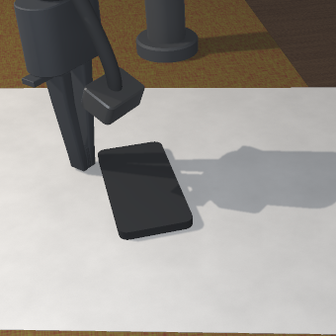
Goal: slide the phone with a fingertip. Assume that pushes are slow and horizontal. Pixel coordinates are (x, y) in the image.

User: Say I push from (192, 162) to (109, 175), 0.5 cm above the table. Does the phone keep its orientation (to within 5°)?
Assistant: No
